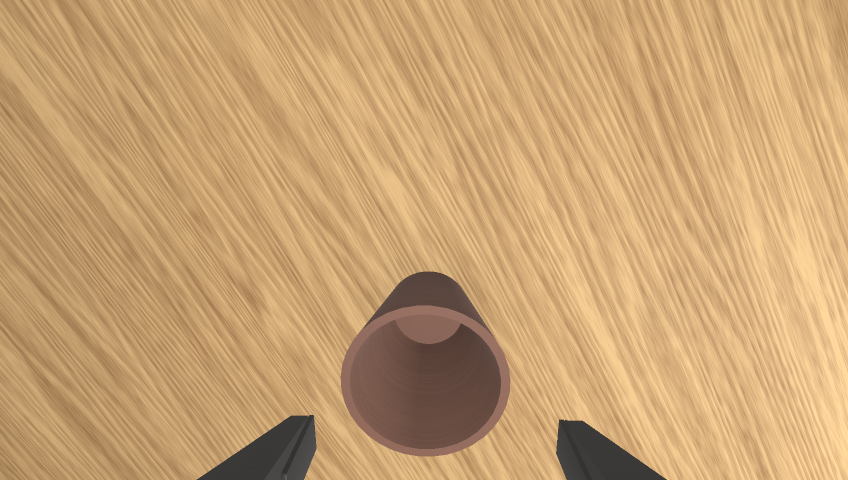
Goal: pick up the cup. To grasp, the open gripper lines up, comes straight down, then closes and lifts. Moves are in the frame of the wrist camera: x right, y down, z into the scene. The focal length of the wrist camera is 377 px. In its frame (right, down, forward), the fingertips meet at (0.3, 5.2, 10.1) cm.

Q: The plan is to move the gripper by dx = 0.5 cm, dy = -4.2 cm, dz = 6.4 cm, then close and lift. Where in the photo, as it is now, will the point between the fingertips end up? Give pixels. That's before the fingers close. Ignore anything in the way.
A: (441, 262)

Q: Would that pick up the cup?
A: No.
